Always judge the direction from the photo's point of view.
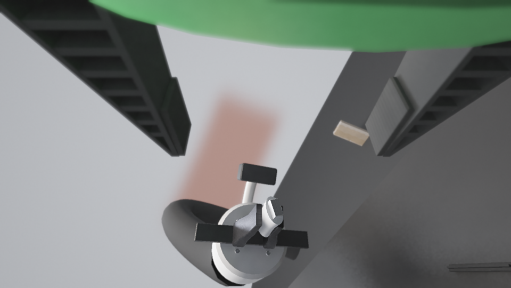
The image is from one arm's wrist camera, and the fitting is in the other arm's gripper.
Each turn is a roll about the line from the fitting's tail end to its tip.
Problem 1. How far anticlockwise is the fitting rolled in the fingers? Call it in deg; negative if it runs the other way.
17
